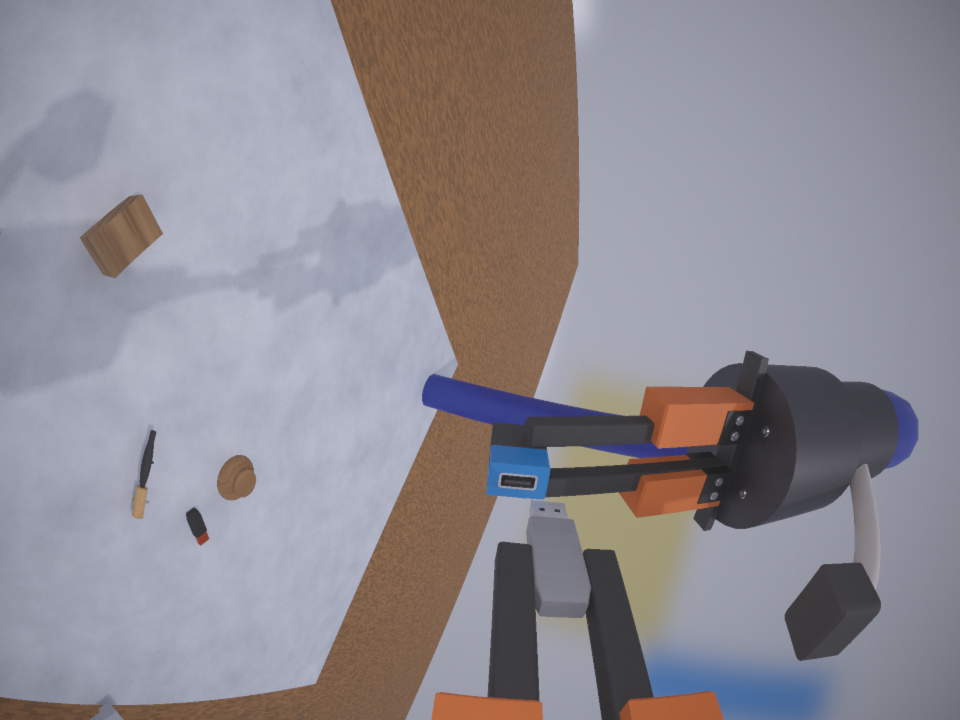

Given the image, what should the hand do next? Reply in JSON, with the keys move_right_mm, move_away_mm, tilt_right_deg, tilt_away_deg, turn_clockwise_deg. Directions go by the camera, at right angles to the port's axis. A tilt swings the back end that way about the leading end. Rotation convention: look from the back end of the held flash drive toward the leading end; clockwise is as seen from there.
{"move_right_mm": -9.6, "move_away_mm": -5.2, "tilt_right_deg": -1, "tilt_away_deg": 4, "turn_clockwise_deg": -2}
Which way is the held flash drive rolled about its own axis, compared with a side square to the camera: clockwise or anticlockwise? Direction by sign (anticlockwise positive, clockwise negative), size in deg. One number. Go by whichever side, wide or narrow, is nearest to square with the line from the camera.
-18.5
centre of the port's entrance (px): x=517, y=481
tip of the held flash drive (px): x=546, y=506
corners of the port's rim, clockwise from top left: x=501, y=474, x=535, y=477, x=533, y=488, x=500, y=485
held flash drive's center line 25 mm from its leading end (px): x=554, y=550
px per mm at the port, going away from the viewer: 2.2
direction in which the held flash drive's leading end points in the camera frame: [0.05, -0.24, 0.97]
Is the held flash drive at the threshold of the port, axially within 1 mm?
no
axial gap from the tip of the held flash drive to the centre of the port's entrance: 9.8 mm
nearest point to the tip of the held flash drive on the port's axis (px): x=518, y=497
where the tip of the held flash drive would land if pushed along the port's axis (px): x=544, y=490
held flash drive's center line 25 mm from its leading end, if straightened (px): x=552, y=554
